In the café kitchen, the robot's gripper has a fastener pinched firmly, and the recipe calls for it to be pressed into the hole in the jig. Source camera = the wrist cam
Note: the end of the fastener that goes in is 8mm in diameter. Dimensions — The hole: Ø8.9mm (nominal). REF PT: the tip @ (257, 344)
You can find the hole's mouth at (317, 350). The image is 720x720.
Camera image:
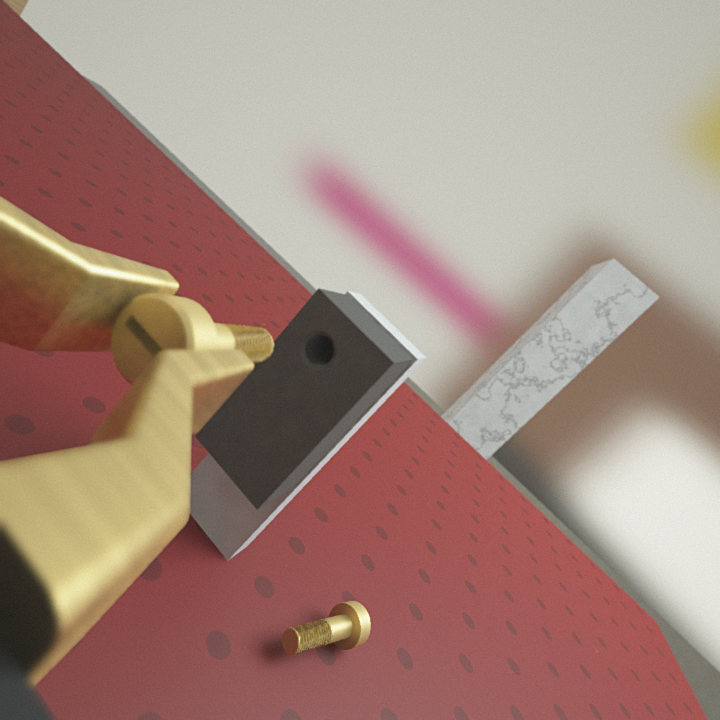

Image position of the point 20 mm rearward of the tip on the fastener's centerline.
(206, 343)

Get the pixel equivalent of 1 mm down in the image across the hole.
3.6

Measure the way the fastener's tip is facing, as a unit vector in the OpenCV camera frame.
[0.27, 0.00, 0.96]

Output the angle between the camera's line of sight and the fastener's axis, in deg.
27

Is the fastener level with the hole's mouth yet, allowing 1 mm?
No

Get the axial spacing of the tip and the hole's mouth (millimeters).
30

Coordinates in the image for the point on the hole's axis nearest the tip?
(262, 353)

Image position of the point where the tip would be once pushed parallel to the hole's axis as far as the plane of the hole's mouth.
(314, 343)

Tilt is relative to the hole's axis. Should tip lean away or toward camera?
toward

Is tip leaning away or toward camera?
away

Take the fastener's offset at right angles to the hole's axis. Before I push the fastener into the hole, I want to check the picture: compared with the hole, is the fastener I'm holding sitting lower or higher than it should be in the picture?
higher

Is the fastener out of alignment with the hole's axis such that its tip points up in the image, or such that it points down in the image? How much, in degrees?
1° down
